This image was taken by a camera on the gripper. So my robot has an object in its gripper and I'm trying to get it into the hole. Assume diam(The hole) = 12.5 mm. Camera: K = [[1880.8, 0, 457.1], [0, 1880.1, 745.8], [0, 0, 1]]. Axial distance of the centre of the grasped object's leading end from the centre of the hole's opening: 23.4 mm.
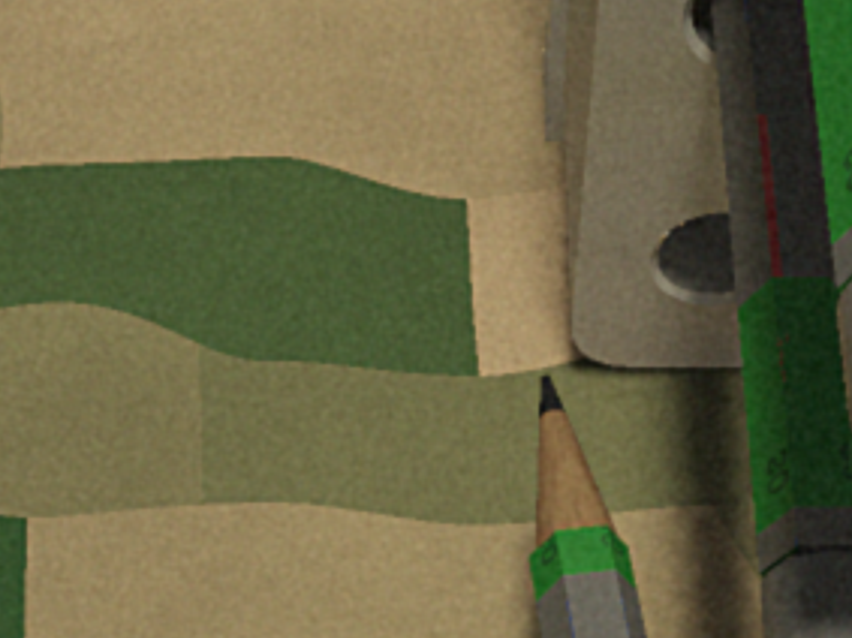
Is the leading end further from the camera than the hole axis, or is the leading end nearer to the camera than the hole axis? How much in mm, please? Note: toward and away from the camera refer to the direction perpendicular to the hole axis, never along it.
Nearer, 13 mm
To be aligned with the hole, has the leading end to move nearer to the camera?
No
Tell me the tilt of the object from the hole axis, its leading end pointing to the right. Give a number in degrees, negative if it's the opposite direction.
-7.5
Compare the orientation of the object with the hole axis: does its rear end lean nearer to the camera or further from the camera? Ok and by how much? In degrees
Further, 1.0°
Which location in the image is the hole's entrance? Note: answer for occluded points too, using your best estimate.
[718, 260]
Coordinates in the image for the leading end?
[545, 377]
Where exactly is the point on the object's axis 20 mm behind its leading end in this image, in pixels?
[579, 560]
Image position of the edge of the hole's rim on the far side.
[718, 299]
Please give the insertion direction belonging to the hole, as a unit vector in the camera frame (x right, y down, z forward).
[0.00, -0.90, 0.45]
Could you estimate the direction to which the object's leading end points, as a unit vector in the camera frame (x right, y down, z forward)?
[-0.13, -0.89, 0.44]
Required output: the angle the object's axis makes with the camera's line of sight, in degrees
53.4°
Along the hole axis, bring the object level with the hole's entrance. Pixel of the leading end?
[540, 184]
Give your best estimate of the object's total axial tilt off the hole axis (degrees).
7.5°
